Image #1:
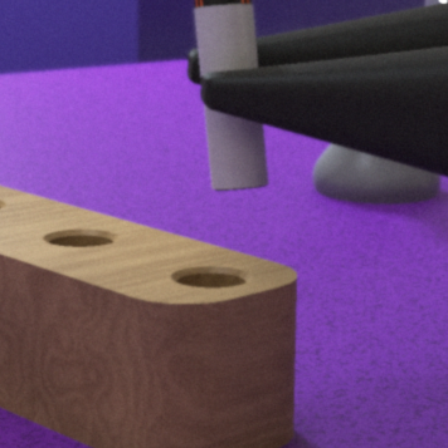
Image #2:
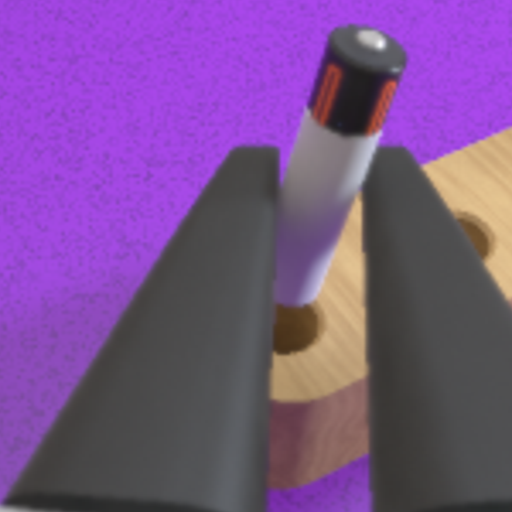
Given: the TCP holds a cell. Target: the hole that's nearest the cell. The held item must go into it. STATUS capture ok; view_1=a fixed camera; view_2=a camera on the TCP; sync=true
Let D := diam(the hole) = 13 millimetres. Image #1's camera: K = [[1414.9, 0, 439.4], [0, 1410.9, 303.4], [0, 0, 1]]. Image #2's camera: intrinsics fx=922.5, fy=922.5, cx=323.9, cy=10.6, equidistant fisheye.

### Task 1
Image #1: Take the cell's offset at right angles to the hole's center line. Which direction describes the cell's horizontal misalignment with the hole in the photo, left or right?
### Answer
Right
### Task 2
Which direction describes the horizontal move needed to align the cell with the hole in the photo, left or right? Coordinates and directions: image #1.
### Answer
Left
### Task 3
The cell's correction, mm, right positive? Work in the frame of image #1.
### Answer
-5 mm
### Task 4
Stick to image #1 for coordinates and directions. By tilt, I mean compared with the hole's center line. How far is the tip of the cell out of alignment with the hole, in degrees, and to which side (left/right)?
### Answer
6 degrees, right
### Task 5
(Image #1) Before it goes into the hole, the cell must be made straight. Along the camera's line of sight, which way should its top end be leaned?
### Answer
Toward the camera
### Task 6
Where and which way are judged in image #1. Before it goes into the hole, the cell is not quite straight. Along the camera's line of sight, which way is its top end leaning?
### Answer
Away from the camera
